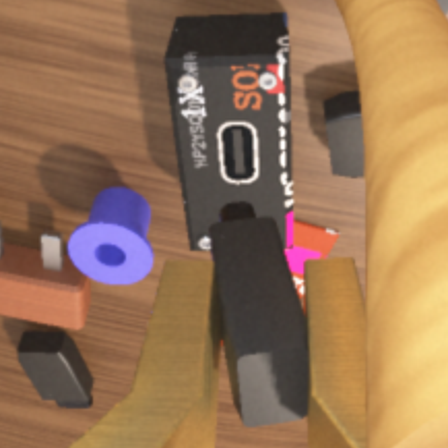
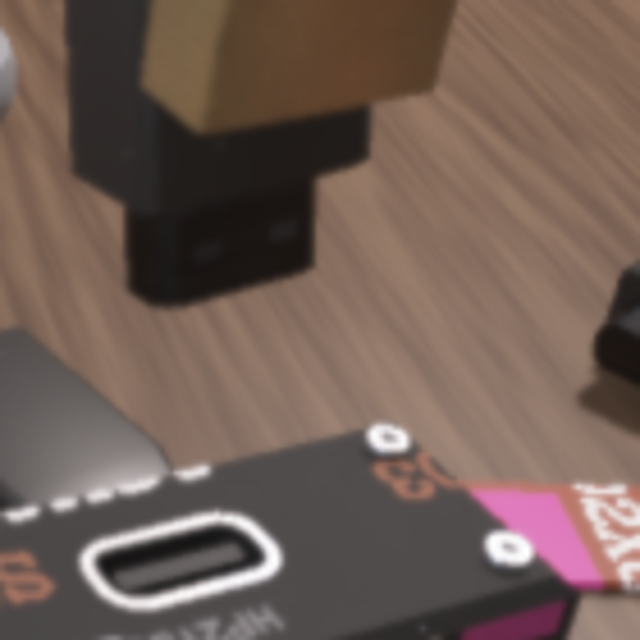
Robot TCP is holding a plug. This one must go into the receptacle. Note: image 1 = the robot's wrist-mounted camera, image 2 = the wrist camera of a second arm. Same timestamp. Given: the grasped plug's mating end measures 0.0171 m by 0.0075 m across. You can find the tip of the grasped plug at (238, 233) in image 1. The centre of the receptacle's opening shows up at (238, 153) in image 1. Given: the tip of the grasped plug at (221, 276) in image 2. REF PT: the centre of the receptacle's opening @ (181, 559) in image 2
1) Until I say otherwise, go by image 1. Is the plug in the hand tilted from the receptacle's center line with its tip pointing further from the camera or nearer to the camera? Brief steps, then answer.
Tip at (238, 233)
30 mm back along its center line: (260, 331)
If it were straight, that would be at (232, 343)
The difference has a component of 10.7 px nearer to the camera
At about 3.32 px/mm, that's 10.7 / 3.32 = 3.2 mm
Its tail end leans asin(3.2 / 30) = 6° that way, so its tip points further from the camera
So: Further

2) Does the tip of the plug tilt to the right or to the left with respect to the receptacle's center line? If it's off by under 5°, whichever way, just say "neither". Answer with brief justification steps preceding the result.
Tip at (238, 233)
30 mm back along its center line: (260, 331)
If it were straight, that would be at (232, 343)
The difference has a component of 26.8 px to the right
At about 5.53 px/mm, that's 26.8 / 5.53 = 4.8 mm
Its tail end leans asin(4.8 / 30) = 9° that way, so its tip points to the left
So: Left

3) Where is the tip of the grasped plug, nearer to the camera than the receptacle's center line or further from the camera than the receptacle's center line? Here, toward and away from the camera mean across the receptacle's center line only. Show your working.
Image 1: tip at (238, 233), receptacle at (238, 153)
Image 2: tip at (221, 276), receptacle at (181, 559)
Let g be the gap along the axis, d the offset away from image 1's camera, and s the offset to the right in image 1
s ≈ 1.0 mm
In image 1 it looks 17.3 mm out along the axis: 0.59 g + 0.81 d = 17.3
In image 2 it looks -1.3 mm across the axis (right is positive): 0.84 d - 0.55 s = -1.3
Solving: g = 30.5 mm, d = -0.9 mm
So: Nearer
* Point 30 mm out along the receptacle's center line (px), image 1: (233, 234)
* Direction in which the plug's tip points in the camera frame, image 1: [-0.17, -0.39, 0.90]
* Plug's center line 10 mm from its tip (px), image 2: (220, 168)
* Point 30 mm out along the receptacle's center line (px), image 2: (234, 288)
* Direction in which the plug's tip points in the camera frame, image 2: [0.07, 0.91, 0.42]
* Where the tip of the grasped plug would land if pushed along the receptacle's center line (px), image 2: (167, 554)
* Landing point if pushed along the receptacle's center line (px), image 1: (242, 150)
